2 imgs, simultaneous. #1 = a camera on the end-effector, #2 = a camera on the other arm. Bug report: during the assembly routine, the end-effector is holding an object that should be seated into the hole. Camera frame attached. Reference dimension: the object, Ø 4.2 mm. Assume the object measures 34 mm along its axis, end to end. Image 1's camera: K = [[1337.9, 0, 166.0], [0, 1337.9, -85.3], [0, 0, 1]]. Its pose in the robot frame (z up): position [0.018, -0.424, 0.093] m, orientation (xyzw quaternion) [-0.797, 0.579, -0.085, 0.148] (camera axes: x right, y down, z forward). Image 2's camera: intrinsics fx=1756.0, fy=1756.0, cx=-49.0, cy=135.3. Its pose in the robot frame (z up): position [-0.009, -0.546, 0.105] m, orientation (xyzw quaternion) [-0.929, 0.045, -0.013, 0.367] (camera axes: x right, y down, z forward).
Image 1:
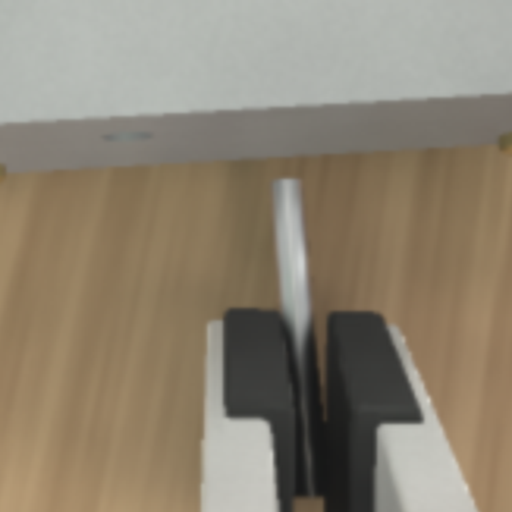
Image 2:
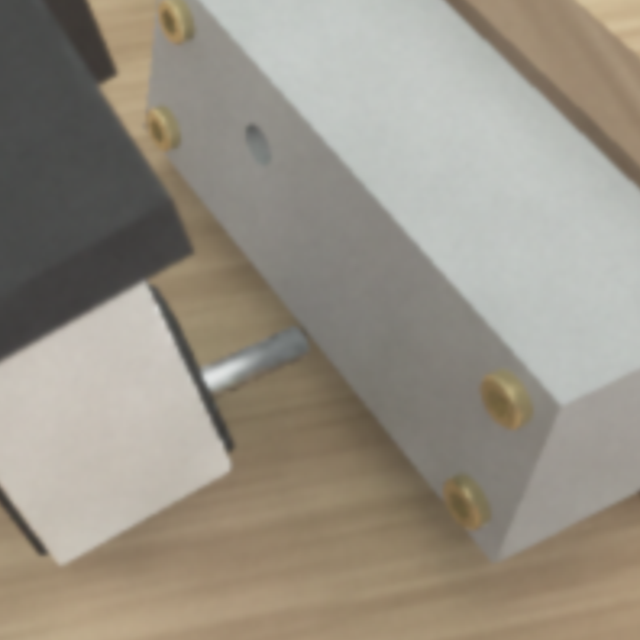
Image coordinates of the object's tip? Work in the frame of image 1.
[285, 181]
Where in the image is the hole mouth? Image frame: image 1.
[127, 136]
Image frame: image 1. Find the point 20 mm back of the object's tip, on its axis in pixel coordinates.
[300, 362]
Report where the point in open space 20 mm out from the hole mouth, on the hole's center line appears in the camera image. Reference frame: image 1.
[136, 334]
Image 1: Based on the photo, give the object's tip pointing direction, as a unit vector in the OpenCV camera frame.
[-0.05, -0.94, 0.34]
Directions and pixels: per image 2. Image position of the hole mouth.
[258, 145]
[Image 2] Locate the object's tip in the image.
[299, 342]
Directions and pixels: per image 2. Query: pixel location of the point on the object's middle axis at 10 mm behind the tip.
[228, 374]
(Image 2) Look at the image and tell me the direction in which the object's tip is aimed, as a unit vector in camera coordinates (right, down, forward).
[0.89, -0.33, 0.30]
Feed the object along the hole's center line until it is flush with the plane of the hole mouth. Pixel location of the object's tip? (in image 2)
[322, 332]
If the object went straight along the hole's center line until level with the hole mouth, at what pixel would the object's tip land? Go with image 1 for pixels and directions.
[283, 153]
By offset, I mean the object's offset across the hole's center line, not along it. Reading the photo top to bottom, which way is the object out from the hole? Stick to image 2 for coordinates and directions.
Toward the bottom
